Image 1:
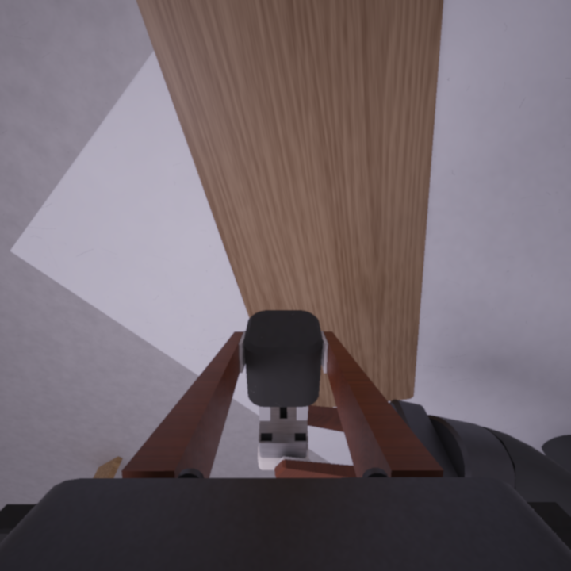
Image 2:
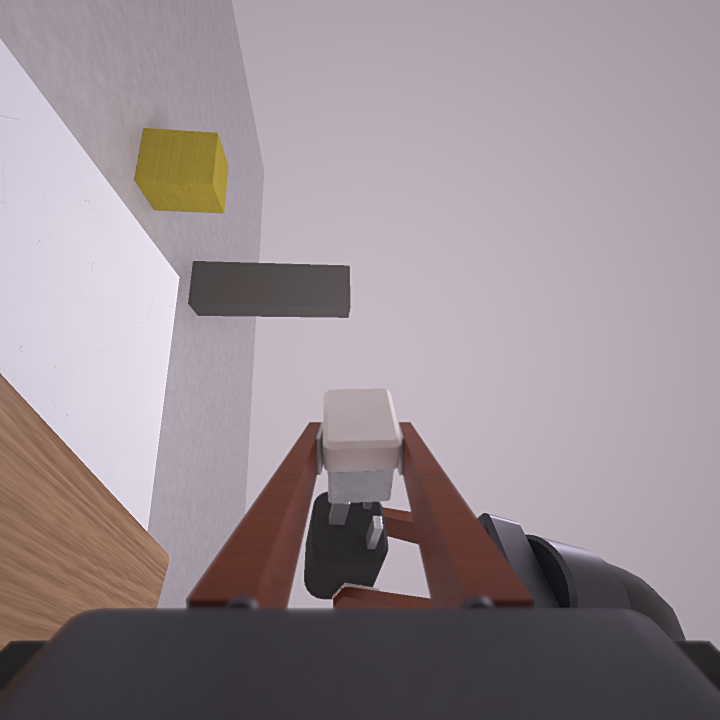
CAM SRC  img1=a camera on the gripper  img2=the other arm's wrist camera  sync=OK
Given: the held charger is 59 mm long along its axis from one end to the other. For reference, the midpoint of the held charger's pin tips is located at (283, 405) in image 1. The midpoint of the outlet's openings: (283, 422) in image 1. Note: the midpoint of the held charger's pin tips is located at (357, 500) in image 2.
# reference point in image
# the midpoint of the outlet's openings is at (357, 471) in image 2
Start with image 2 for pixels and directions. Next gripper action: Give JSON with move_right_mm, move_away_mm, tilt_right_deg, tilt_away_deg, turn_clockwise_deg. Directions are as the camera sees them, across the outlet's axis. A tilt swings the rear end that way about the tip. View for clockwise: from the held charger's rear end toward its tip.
{"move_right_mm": -0.4, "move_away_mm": 0.0, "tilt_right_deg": 9, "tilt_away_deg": 1, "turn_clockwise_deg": 0}
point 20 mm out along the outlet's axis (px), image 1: (283, 405)
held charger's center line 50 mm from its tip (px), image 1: (283, 340)
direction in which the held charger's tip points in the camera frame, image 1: [0.00, 0.90, 0.44]
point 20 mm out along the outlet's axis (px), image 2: (356, 498)
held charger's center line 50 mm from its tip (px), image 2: (340, 554)
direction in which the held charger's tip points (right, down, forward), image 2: [0.19, -0.83, -0.53]
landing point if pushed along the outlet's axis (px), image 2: (358, 471)
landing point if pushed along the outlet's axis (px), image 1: (283, 423)

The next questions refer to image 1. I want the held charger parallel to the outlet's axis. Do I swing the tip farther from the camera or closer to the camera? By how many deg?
farther, 9 degrees

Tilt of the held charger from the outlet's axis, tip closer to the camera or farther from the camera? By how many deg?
closer, 9 degrees
